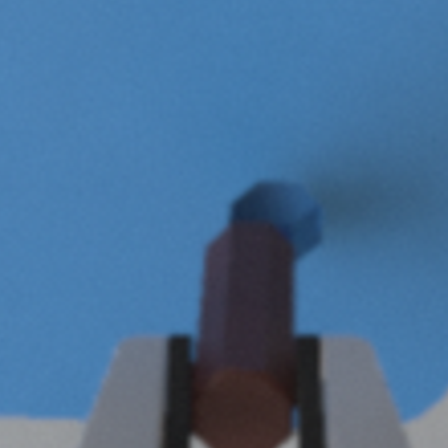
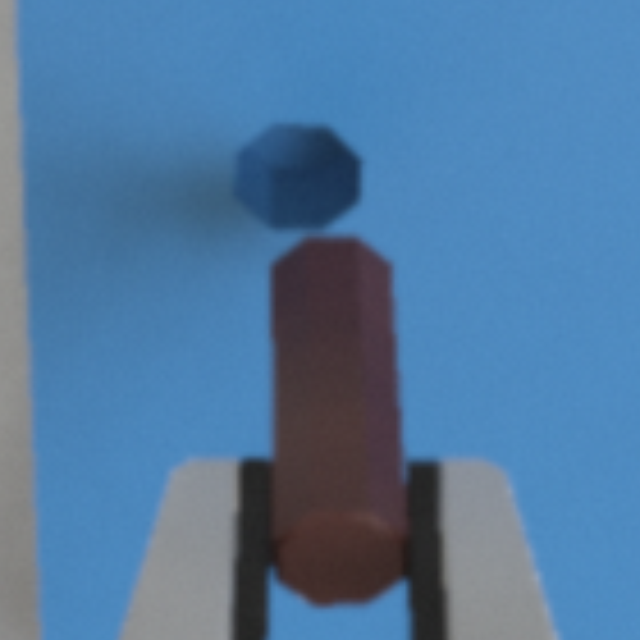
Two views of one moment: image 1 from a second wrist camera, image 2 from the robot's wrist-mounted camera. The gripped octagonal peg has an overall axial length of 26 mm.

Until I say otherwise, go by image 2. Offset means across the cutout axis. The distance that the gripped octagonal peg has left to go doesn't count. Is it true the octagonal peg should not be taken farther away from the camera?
Yes
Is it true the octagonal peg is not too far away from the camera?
No
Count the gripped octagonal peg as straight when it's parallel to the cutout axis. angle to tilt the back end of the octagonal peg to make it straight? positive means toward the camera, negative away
+3.0°
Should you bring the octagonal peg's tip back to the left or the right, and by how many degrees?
The right, 1.6°
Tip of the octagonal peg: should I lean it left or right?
Right.
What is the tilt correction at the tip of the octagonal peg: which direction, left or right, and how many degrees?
Right, 1.6°
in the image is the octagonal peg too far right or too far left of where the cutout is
too far right
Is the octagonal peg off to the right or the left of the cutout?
It's off to the right.
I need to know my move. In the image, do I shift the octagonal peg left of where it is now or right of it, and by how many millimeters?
Left of it, 2.4 mm
